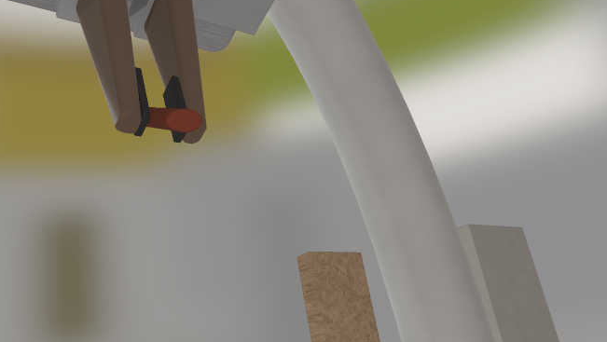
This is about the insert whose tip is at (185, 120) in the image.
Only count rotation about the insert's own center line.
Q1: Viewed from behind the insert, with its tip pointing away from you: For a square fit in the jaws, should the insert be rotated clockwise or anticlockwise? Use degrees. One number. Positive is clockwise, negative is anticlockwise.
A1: -8.6
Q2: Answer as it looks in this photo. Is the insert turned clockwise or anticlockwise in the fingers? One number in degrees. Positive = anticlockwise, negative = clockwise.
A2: 8.6
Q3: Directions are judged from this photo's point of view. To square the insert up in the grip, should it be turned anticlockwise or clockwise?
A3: clockwise
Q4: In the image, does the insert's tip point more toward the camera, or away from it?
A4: toward
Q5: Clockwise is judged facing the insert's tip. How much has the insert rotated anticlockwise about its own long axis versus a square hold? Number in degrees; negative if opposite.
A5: 8.6
